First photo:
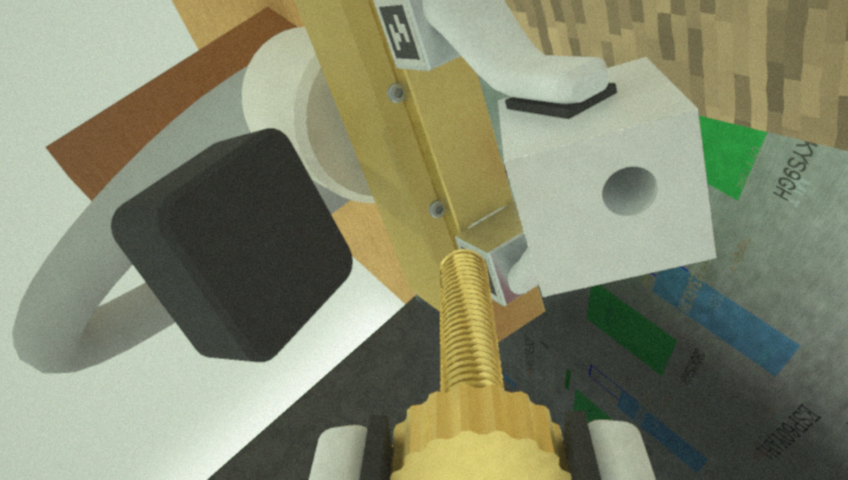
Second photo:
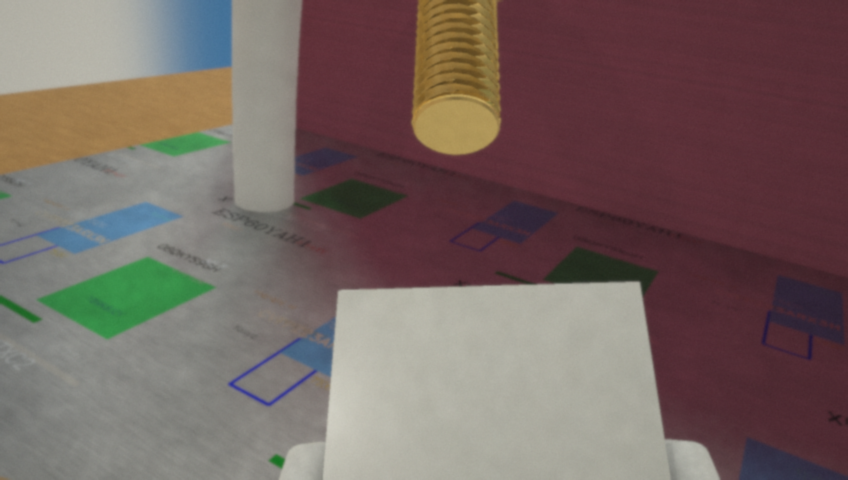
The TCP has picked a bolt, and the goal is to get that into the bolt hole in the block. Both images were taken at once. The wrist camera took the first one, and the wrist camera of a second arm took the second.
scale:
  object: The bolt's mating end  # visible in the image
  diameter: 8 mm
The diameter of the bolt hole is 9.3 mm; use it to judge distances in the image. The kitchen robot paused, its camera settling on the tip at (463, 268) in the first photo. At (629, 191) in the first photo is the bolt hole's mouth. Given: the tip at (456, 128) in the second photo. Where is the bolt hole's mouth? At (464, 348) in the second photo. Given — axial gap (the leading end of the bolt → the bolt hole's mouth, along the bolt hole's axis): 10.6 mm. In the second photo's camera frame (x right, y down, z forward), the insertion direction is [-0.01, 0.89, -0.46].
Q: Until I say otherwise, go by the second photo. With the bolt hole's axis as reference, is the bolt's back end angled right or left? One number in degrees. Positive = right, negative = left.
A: 1
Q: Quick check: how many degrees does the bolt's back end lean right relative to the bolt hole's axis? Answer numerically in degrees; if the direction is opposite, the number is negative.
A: 1
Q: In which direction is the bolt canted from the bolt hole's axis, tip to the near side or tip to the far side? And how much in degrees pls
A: near side, 3 degrees
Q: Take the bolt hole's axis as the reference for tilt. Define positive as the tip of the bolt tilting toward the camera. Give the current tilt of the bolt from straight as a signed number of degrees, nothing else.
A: 3
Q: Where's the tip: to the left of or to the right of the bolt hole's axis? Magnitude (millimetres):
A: left, 0.5 mm
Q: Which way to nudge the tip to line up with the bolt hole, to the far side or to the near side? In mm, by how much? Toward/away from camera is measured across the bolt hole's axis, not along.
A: far side, 29.5 mm
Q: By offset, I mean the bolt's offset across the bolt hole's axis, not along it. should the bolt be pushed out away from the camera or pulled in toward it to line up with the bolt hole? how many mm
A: pushed out away from the camera, 29.5 mm
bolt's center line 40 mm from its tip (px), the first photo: (477, 459)
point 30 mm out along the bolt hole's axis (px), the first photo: (679, 290)
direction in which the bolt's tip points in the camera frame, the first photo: [0.01, -0.49, 0.87]
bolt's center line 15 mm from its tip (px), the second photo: (457, 13)
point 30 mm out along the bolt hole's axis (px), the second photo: (460, 147)
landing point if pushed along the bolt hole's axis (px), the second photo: (457, 234)
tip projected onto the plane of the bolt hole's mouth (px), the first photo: (464, 237)
